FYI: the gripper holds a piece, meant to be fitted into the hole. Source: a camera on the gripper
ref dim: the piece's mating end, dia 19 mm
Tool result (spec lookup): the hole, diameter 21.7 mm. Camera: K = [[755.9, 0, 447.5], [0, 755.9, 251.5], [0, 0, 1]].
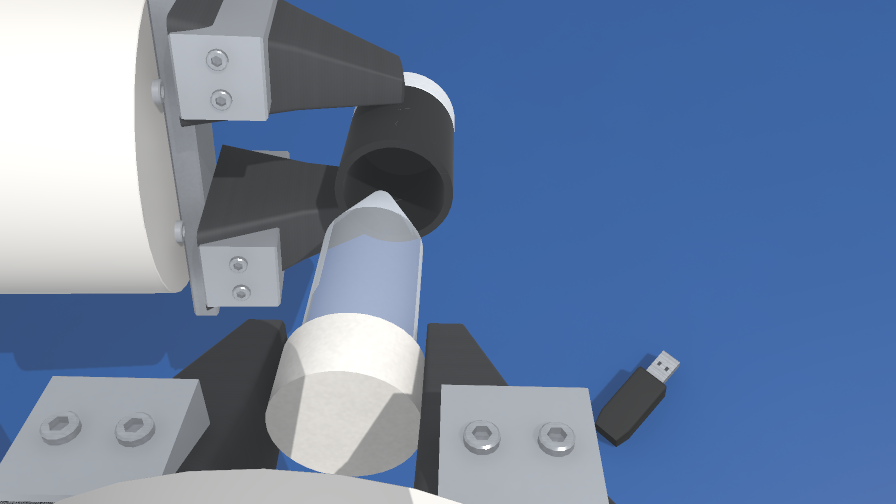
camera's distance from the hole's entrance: 16.1 cm
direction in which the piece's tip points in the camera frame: [0.02, -0.59, 0.80]
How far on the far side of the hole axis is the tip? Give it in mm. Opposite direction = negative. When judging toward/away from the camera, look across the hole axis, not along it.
0.8
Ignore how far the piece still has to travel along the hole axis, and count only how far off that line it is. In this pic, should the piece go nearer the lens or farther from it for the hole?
Nearer
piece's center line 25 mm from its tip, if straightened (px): [369, 271]
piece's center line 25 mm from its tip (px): [369, 273]
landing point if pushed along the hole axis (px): [382, 194]
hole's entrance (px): [393, 193]
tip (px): [381, 200]
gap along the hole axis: 2.3 mm
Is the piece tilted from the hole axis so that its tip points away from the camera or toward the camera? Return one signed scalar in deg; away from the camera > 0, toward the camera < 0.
-1.2
